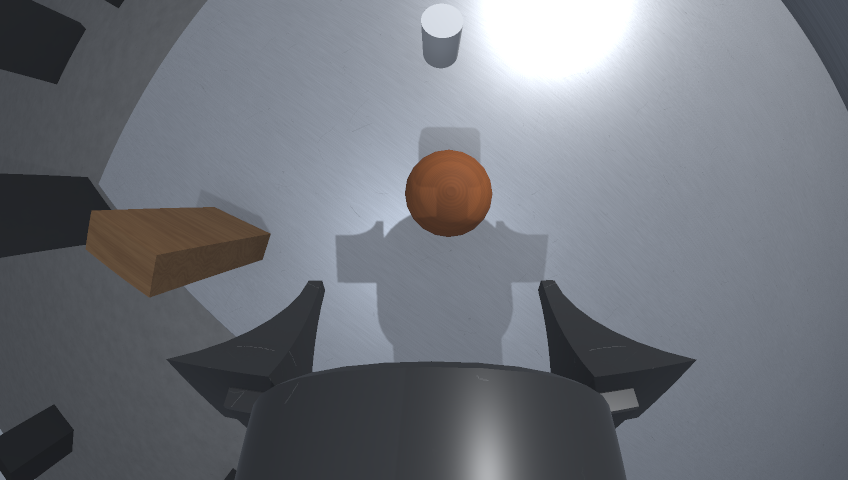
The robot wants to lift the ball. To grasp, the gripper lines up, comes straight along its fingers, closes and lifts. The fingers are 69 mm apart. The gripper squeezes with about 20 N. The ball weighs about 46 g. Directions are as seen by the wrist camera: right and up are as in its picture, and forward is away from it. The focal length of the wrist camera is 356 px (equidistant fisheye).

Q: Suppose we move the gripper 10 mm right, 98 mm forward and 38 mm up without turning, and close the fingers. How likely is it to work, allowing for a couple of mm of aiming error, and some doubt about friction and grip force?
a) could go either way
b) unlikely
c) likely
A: c

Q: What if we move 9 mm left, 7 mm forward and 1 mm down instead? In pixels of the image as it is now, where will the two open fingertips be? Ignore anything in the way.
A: (304, 285) and (507, 286)

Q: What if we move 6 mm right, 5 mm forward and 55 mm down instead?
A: (352, 430) and (540, 428)

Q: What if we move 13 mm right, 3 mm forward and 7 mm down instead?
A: (366, 306) and (572, 303)

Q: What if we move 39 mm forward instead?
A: (349, 273) and (510, 273)

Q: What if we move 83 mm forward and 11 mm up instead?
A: (365, 246) and (491, 245)

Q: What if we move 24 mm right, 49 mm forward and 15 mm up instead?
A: (405, 237) and (555, 237)

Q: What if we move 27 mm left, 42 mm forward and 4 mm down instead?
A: (293, 281) and (447, 283)

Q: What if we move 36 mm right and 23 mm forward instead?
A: (433, 278) and (602, 275)
